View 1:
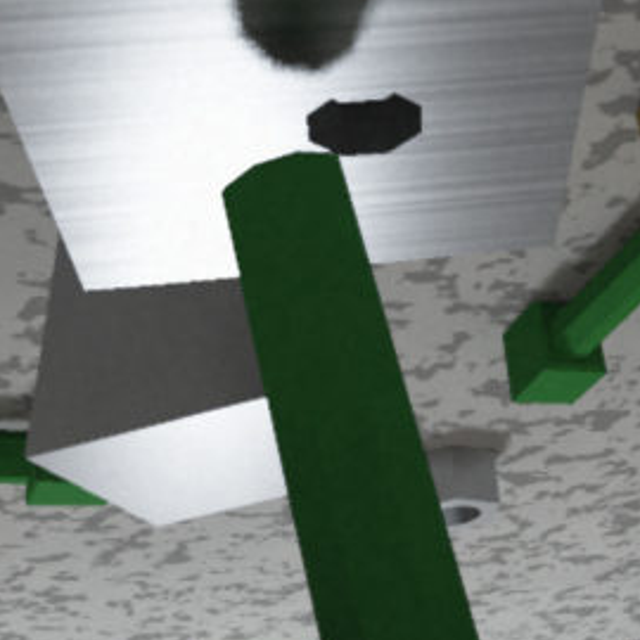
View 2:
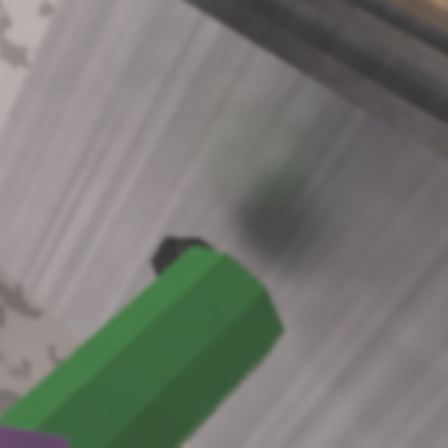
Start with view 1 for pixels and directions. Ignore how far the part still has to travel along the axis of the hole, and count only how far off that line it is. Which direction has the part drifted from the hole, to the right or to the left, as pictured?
It has drifted to the left.
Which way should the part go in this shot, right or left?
It should go right.
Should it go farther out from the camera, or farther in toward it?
Farther out from the camera, 2.7 mm.
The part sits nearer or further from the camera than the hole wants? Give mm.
Nearer, 2.7 mm.
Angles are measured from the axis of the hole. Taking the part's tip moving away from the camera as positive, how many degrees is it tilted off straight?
-9°
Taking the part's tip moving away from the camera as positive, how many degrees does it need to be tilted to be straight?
9°
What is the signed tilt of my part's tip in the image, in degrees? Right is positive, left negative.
-13°
